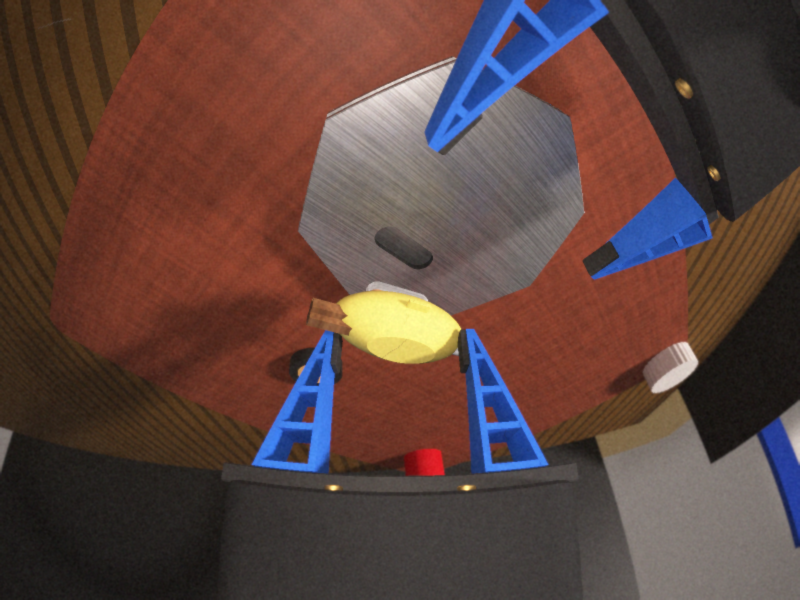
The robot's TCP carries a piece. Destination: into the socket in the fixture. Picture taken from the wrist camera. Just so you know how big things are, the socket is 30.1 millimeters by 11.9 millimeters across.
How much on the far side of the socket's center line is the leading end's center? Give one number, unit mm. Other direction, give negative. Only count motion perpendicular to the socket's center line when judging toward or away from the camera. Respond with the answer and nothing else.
+6.0
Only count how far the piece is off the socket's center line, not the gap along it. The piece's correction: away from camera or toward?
Toward the camera.
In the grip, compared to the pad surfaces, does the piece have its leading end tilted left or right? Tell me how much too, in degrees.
3 deg left
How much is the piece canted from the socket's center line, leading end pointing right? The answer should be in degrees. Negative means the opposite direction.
+2
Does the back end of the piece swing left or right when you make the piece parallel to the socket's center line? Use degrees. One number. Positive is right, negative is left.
+2
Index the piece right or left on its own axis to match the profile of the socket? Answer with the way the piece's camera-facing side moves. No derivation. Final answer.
right
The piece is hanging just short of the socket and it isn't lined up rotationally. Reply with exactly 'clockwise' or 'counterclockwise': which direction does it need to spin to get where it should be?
clockwise
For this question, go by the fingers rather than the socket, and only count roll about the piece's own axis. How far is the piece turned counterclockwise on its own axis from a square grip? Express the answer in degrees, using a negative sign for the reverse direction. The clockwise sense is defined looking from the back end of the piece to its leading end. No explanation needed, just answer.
-24
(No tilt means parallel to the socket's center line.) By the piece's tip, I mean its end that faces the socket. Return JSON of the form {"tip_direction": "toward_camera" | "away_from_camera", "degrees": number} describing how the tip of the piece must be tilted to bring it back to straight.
{"tip_direction": "toward_camera", "degrees": 2}
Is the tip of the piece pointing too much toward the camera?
No
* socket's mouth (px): (404, 249)
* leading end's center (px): (397, 294)
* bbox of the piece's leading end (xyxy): [367, 281, 426, 306]
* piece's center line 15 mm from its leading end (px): (399, 322)
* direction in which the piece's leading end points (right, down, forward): [-0.06, -0.70, 0.71]
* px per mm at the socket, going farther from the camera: 1.8
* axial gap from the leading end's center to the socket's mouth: 20.7 mm
